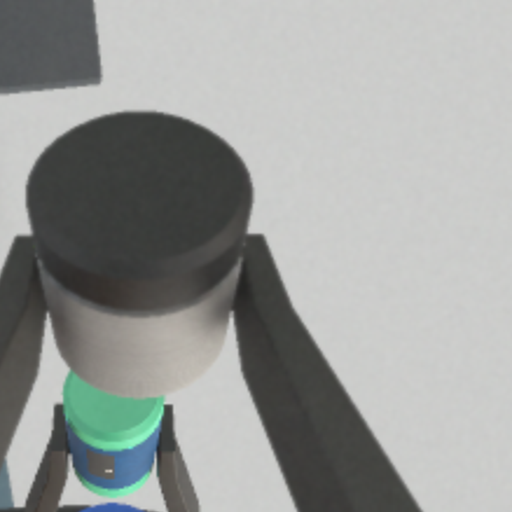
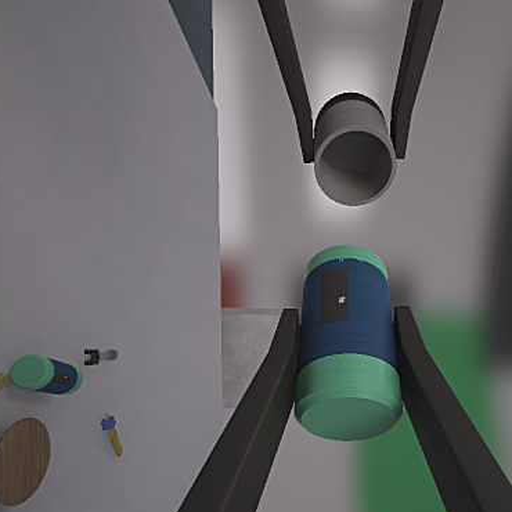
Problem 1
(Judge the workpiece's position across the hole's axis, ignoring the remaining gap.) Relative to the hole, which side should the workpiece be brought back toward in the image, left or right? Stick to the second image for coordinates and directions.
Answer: Right
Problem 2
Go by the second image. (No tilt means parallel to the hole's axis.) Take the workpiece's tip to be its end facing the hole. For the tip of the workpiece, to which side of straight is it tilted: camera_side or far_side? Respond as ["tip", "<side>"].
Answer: ["tip", "camera_side"]
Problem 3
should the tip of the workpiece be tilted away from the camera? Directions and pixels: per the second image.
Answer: yes
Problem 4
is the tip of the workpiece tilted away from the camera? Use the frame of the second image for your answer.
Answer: no
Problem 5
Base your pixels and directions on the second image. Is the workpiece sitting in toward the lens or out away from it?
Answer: out
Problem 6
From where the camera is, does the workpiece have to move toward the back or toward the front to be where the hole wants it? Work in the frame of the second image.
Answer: front
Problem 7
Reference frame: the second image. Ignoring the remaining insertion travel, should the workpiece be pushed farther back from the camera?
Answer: No.
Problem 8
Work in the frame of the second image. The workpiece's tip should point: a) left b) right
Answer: a
